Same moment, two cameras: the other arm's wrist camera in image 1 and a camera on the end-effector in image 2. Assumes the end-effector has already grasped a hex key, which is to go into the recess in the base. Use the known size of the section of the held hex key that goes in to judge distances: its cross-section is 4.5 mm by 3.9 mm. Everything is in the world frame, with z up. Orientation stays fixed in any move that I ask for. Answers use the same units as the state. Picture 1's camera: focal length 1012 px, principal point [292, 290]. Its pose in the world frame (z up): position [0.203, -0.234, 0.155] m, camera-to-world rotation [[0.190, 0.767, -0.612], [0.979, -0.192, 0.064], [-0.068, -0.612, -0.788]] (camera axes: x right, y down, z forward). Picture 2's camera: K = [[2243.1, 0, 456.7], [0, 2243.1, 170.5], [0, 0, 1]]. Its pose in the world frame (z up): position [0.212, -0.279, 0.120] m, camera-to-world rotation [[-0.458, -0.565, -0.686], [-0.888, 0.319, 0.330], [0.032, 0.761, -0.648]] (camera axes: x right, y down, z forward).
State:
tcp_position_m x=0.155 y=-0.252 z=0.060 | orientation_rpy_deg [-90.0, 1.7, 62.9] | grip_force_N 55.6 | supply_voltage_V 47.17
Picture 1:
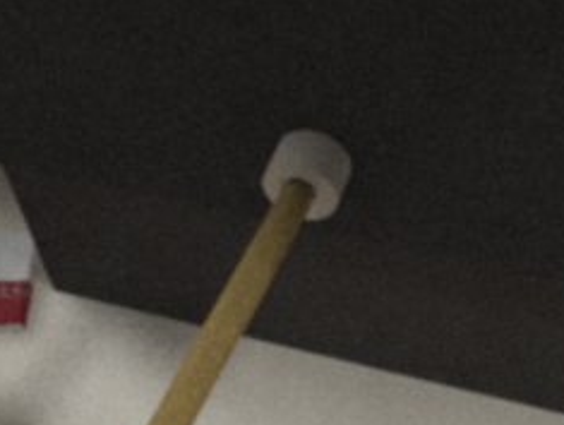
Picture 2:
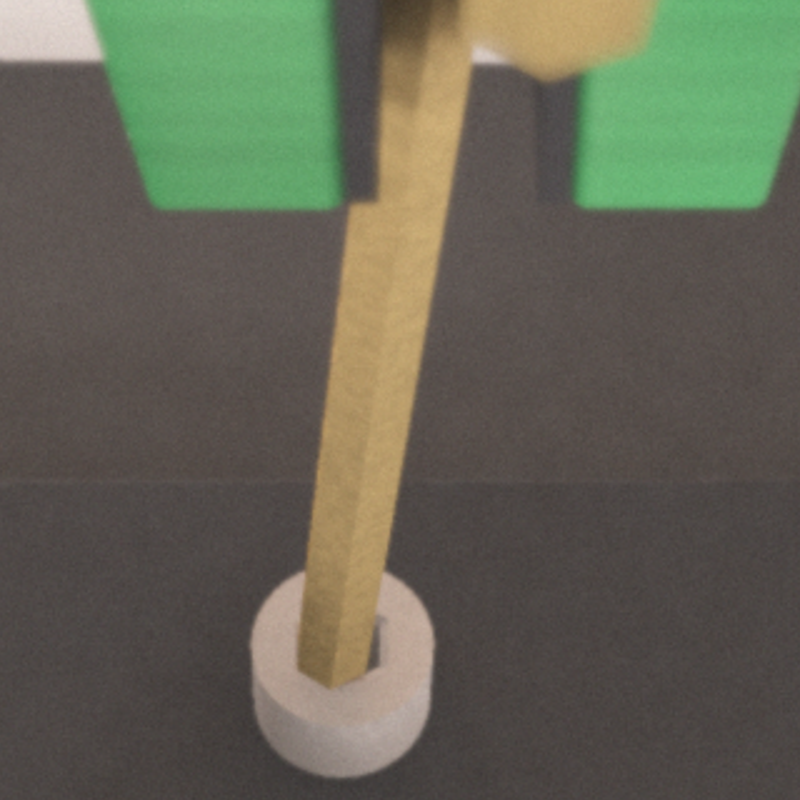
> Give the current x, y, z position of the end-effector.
x=0.155 y=-0.252 z=0.060
